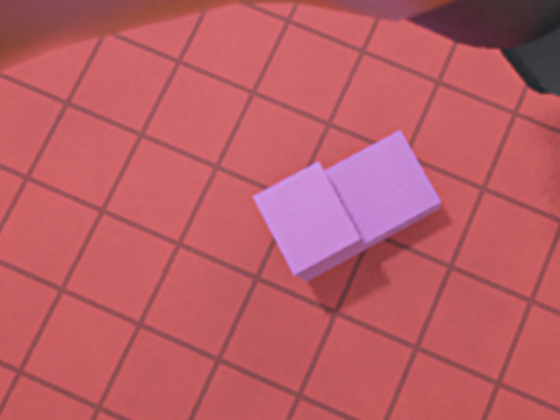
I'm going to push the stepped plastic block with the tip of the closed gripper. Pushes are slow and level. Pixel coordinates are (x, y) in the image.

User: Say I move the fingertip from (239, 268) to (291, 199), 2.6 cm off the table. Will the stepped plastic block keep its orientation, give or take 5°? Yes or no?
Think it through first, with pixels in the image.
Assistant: In the image, it goes mostly up.
The center of mass is at (340, 210). Projected to the push's height, it's at (337, 206).
The push's line passes left of the center of mass.
Pushing up, left of the center of mass, turns it clockwise.
Answer: No
